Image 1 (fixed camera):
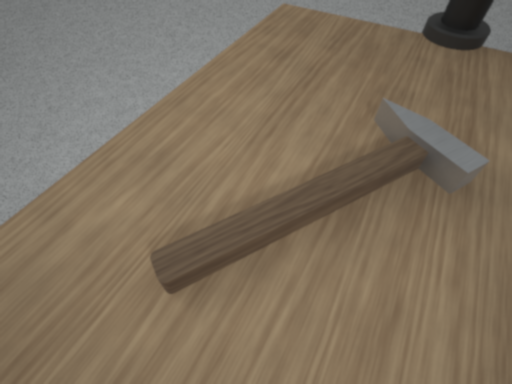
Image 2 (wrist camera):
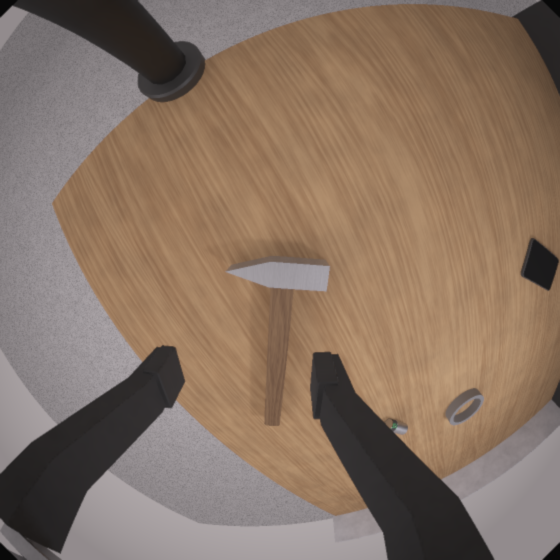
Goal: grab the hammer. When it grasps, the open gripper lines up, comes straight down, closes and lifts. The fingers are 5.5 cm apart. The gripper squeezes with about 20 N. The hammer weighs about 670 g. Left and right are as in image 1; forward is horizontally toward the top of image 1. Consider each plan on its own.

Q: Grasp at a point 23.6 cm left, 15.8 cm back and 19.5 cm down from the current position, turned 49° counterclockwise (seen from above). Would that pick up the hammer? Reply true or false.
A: false

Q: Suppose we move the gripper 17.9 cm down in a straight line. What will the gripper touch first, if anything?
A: The hammer

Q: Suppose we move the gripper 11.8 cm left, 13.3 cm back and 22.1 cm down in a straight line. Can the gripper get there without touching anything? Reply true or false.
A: false

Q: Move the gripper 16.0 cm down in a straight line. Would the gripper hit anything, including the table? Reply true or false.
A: false
